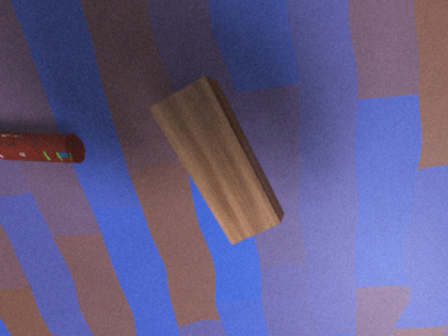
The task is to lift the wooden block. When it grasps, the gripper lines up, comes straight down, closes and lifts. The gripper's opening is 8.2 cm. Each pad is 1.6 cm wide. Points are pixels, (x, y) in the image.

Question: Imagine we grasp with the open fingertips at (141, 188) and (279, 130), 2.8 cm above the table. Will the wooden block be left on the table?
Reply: Yes.
